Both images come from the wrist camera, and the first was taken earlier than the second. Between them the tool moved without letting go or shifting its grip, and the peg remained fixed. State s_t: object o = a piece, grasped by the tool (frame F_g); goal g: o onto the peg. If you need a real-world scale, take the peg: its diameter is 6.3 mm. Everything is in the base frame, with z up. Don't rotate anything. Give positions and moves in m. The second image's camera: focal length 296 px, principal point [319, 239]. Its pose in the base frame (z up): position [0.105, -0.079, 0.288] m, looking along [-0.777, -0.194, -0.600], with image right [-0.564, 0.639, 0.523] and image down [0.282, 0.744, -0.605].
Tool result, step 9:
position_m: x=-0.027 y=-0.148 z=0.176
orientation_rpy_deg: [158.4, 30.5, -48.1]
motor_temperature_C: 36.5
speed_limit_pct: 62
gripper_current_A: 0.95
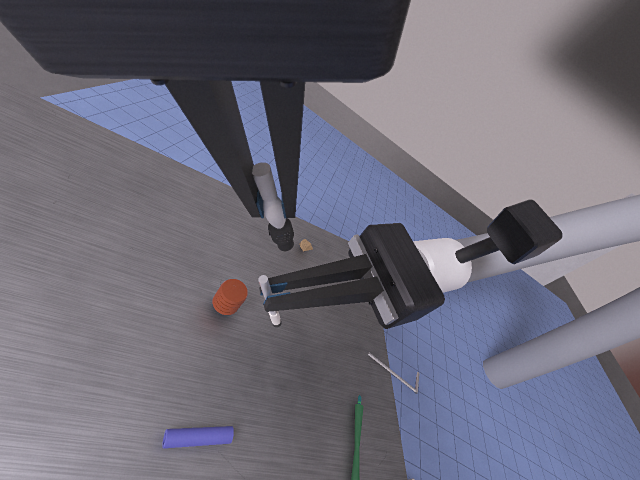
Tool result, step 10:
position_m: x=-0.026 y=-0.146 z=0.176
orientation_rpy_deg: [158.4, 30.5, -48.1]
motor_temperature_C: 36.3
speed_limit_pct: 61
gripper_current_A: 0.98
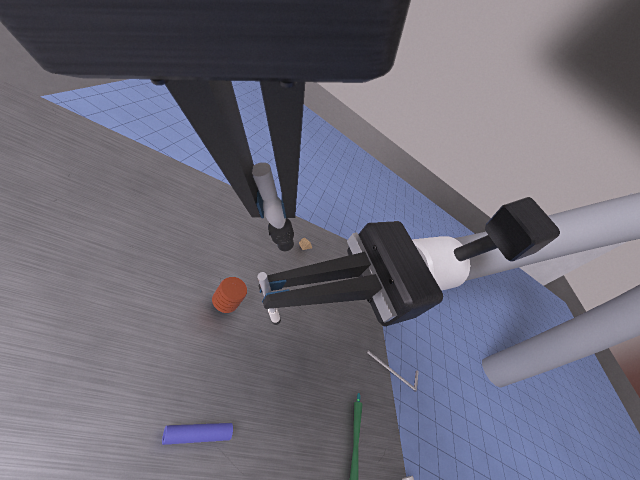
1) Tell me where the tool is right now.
x=-0.026 y=-0.146 z=0.176

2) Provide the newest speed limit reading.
61%
